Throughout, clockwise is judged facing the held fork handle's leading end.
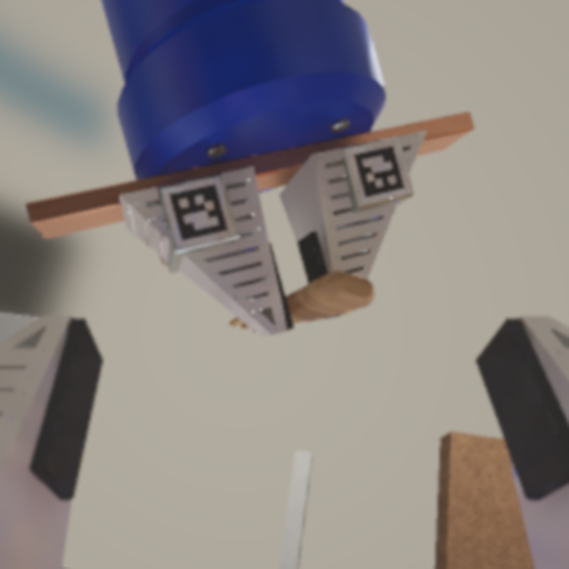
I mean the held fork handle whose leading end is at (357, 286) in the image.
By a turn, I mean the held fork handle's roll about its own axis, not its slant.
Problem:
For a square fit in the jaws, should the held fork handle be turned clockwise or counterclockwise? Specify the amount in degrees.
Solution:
Counterclockwise, 29 degrees

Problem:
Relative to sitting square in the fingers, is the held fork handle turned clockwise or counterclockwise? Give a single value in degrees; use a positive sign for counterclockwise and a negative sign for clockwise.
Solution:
-29
